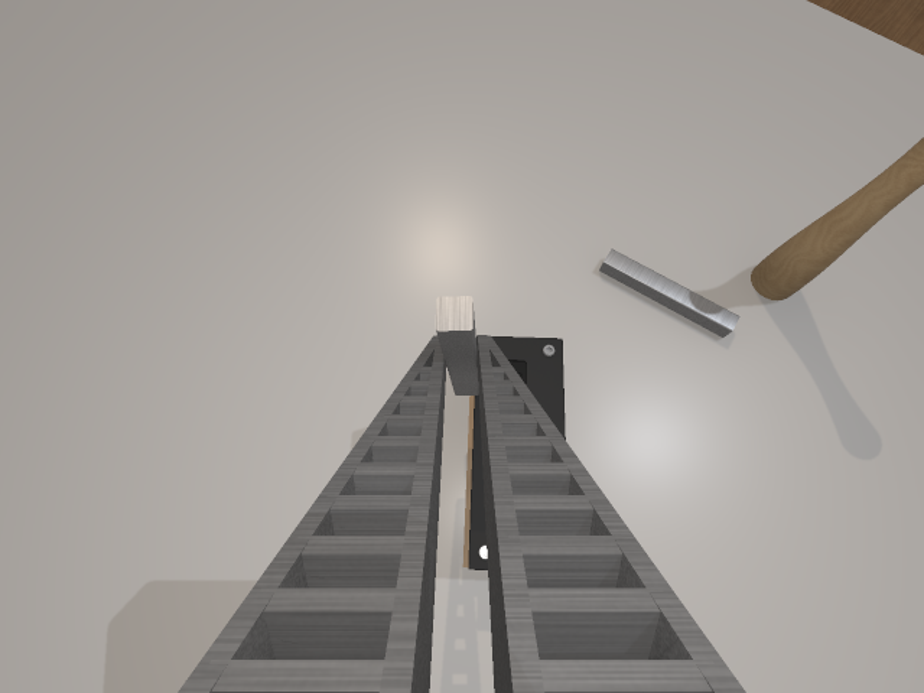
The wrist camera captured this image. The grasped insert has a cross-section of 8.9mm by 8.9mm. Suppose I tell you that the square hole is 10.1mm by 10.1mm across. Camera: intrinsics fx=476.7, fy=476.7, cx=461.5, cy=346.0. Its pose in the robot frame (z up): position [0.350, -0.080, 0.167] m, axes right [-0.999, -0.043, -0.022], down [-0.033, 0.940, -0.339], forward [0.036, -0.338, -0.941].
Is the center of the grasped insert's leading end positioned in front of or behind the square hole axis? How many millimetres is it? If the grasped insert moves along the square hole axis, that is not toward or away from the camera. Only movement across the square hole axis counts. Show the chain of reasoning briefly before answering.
Lower end at [467, 383], square hole at [513, 372]
Gap along the axis ≈ 3.0 mm
Pushed straight in, it lands at [467, 385]
Its miss has a component of 18.8 px toward the viewer
Scale that way ≈ 2.61 px/mm
Offset = 18.8 / 2.61 = 7.2 mm
So: 7.2 mm in front
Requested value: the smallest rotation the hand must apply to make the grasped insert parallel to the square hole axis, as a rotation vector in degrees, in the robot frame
[0, -2, 0]
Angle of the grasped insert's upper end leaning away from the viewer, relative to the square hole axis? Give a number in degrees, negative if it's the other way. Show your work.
Lower end at [467, 383]
50 mm back along its center line: [457, 333]
If it were straight, that would be at [464, 333]
The difference has a component of 1.1 px toward the viewer
At about 3.55 px/mm, that's 1.1 / 3.55 = 0.3 mm
Its upper end leans asin(0.3 / 50) = 0° that way
So: 0
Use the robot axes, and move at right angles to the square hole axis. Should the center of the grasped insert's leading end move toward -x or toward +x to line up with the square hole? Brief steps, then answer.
Move to the right ≈ 16.3 mm, along [-1.00, 0.09, 0.00]
Move away from the viewer ≈ 7.2 mm, along [-0.09, -1.00, 0.00]
x: 16.3 × -1.0 + 7.2 × -0.09 = -16.9 mm
So: -x
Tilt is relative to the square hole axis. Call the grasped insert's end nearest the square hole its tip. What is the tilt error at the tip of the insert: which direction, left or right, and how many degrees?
Right, 2°
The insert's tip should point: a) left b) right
a
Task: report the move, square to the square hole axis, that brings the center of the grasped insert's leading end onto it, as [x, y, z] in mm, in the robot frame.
[-16.9, -5.6, 0.0]
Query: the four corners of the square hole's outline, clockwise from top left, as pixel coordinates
[499, 359], [527, 360], [527, 386], [499, 385]
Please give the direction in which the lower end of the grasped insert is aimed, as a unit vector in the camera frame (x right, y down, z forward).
[0.06, 0.34, 0.94]
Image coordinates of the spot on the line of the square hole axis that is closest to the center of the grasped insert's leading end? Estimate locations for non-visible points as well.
[514, 370]
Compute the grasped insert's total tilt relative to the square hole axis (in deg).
2
